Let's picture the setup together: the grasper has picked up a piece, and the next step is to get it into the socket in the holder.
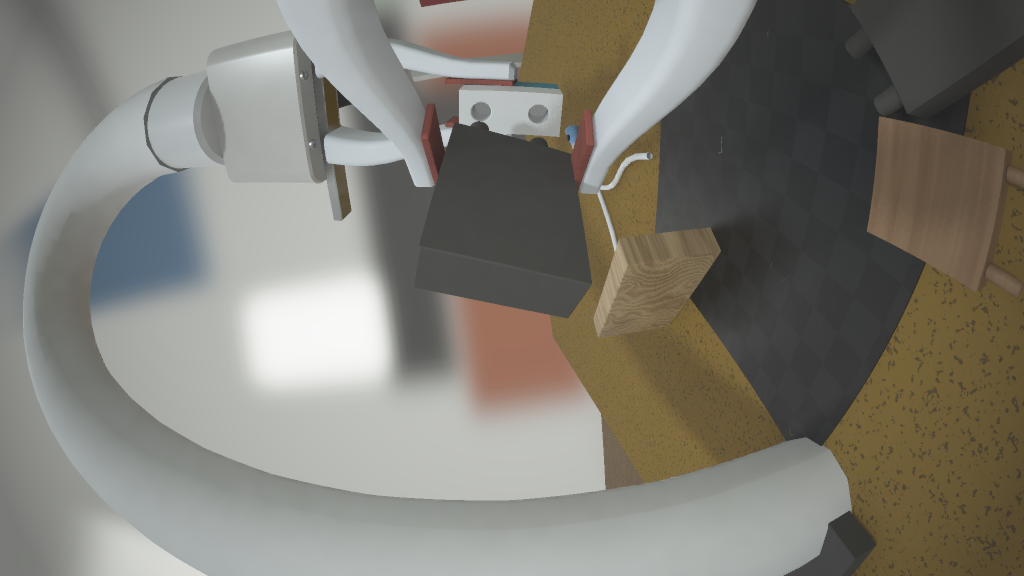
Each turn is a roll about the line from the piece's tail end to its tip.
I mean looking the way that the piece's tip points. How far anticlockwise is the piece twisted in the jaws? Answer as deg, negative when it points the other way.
-14.7

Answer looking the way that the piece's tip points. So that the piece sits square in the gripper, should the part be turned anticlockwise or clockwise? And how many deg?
14.7 degrees anticlockwise

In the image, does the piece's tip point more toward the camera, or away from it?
Away

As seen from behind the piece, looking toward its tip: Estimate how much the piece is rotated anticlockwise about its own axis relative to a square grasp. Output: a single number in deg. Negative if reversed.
-14.7
